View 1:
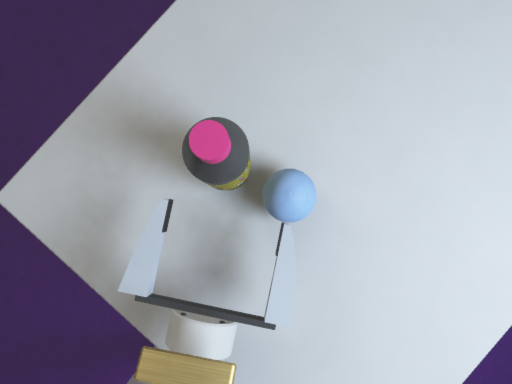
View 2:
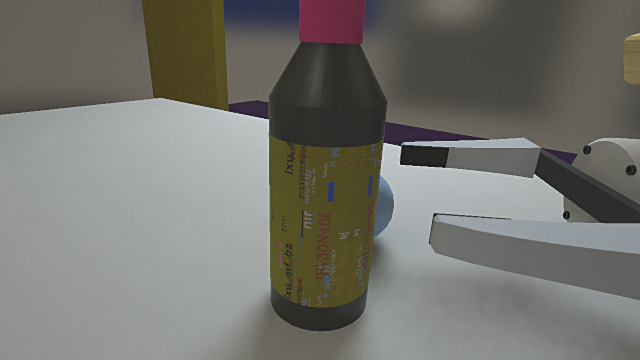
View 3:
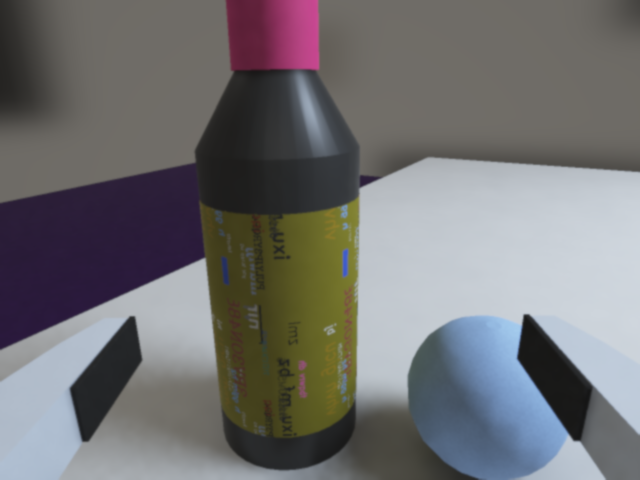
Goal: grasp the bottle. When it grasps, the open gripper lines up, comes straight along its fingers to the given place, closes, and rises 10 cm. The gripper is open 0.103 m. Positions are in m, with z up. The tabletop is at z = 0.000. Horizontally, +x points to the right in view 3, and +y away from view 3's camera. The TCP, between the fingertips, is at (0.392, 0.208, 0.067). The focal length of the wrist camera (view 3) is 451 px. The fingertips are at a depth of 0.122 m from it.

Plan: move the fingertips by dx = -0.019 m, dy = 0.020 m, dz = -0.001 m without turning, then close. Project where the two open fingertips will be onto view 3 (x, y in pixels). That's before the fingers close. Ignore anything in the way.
(102, 307) and (429, 305)

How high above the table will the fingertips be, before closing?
0.066 m

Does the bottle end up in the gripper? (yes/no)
no
